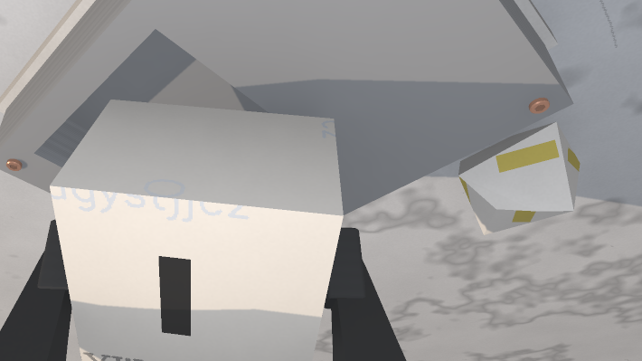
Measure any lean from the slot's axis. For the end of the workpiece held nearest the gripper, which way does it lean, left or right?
left
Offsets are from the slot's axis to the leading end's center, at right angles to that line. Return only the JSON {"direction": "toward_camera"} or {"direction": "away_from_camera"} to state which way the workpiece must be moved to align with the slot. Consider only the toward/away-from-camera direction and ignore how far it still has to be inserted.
{"direction": "toward_camera"}
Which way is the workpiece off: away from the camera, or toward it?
away
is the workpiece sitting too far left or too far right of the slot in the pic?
too far right
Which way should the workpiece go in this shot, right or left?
It should go left.
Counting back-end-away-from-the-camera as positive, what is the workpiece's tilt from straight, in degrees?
-19 degrees
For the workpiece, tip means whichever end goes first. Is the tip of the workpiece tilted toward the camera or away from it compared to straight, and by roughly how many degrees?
Away from the camera, 19°
